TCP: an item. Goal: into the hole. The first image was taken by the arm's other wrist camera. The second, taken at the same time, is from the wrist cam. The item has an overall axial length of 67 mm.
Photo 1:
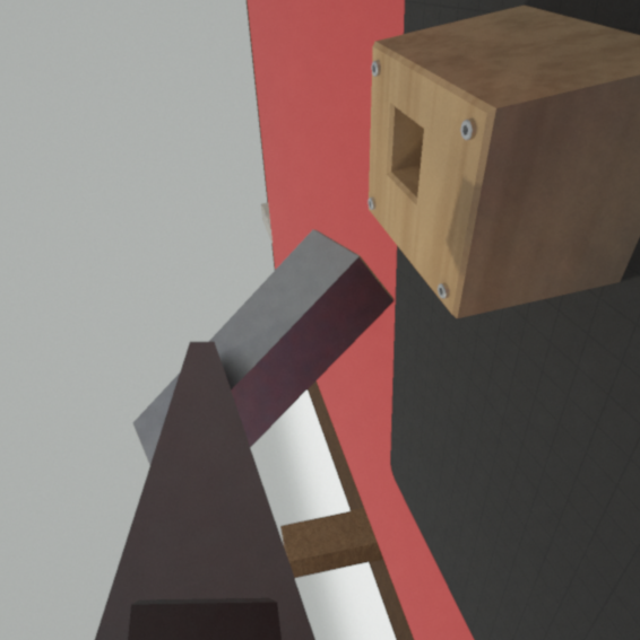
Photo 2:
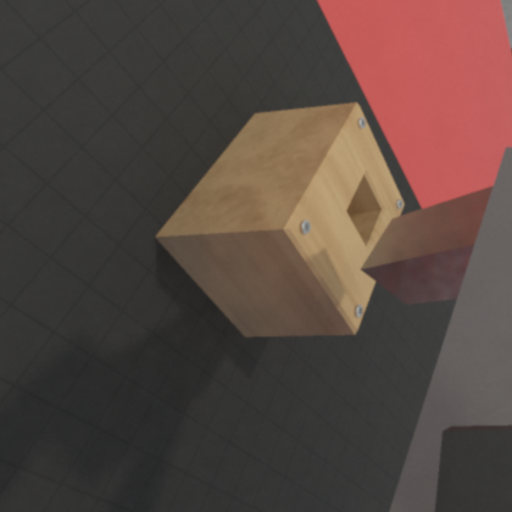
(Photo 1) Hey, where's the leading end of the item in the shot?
(354, 263)

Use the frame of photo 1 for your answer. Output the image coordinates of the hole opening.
(403, 153)

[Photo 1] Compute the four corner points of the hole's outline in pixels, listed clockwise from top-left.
(391, 107), (422, 131), (415, 200), (387, 172)

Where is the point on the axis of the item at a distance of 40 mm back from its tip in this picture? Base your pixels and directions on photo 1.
(239, 383)

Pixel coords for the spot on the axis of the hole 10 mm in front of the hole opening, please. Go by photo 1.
(367, 162)

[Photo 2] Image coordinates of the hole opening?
(367, 210)

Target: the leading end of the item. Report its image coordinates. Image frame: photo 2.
(398, 261)

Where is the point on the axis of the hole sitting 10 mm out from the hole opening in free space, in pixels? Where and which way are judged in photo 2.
(393, 208)

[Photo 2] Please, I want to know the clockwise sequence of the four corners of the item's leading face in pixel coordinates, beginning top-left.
(391, 221), (431, 253), (405, 302), (361, 269)

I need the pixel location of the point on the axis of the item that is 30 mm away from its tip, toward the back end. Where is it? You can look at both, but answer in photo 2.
(458, 247)

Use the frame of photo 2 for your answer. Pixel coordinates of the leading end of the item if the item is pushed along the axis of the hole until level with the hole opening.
(324, 264)

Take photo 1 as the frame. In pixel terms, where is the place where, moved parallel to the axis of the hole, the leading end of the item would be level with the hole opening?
(456, 240)

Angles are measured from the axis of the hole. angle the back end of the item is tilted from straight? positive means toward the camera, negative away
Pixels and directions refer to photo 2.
+34°

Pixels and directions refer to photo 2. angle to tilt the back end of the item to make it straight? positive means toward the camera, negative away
-34°

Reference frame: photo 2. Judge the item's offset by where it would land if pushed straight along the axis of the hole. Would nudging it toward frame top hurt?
No

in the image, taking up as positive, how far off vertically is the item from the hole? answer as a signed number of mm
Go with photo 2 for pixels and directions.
-17.2 mm

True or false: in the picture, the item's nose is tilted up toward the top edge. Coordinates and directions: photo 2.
False

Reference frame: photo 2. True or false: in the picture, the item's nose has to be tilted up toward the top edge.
True

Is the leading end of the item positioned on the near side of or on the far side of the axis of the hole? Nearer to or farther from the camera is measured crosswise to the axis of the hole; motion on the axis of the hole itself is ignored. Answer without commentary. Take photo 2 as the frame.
Near side

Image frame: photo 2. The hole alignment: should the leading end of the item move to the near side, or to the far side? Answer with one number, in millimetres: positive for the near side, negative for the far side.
-28.0
